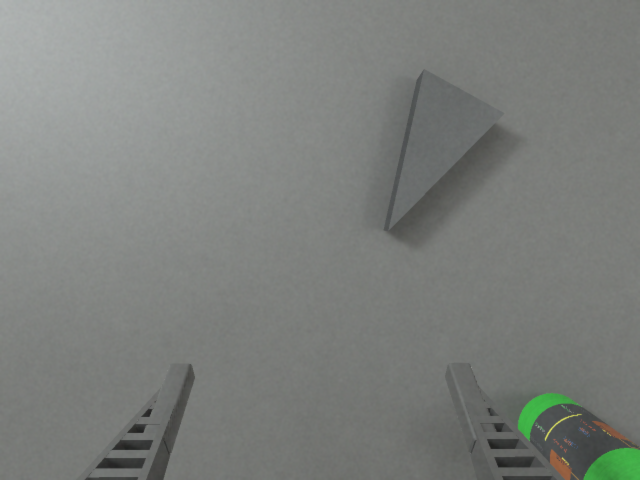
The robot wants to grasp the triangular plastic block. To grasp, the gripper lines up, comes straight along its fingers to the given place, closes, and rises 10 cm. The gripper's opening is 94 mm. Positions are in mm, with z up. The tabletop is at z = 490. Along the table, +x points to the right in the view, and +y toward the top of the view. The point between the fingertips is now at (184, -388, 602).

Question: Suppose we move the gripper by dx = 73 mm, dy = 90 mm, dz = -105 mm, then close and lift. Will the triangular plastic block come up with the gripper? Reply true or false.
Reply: true

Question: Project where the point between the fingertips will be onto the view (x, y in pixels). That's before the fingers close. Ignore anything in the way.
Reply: (437, 165)
